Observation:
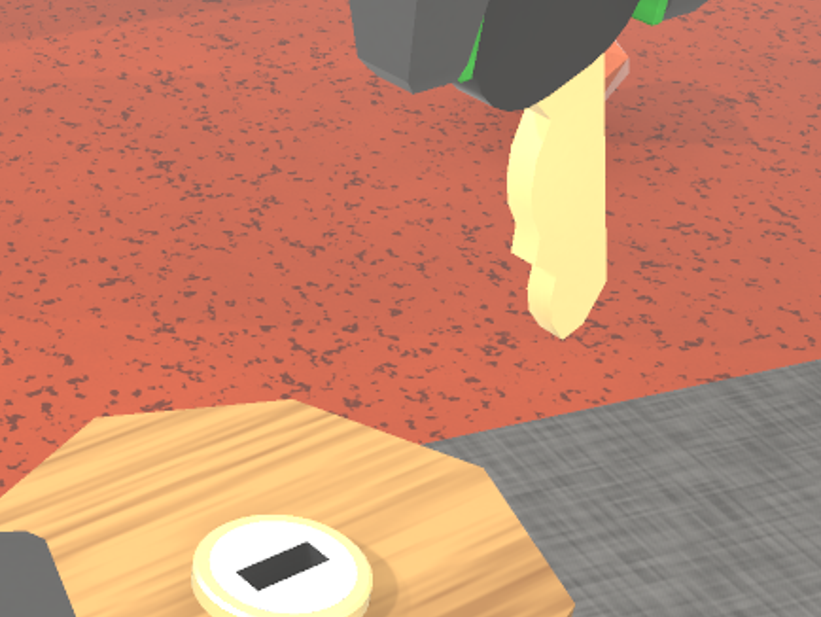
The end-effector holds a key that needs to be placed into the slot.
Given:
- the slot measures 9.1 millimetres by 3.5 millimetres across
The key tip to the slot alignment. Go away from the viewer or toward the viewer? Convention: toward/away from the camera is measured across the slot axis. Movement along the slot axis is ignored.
toward
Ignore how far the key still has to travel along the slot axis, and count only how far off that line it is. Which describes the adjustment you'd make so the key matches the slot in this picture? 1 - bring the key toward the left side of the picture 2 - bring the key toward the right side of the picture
1
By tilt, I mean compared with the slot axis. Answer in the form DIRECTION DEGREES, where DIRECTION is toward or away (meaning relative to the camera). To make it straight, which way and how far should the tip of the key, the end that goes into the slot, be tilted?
toward 17
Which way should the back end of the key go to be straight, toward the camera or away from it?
Away from the camera, by 17°.
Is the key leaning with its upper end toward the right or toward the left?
Its upper end is leaning toward the left.
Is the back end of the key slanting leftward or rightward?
It slants leftward.
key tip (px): (561,324)
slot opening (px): (282,566)
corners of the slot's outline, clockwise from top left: (234,572), (307,541), (330,560), (257,591)
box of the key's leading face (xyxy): [539, 310, 582, 339]
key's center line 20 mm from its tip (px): (554,151)
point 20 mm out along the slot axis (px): (309,393)
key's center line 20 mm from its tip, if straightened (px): (616,114)
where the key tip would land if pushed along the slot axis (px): (507,531)
